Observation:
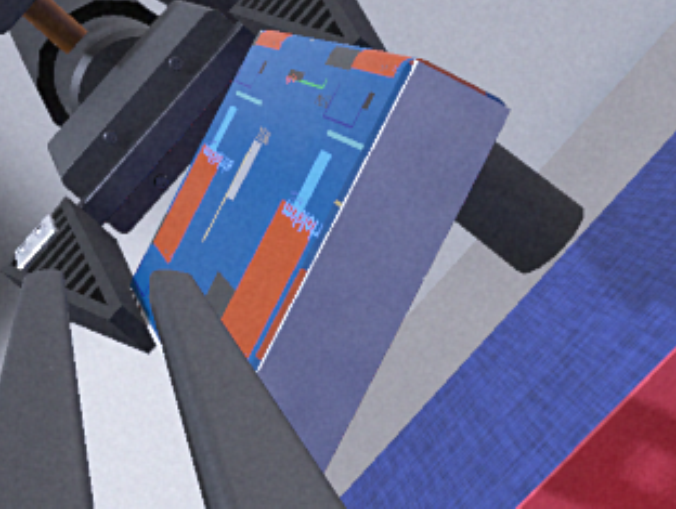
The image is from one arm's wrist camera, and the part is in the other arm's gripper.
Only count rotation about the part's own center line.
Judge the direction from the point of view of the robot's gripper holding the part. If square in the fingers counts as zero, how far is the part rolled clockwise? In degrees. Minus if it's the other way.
14
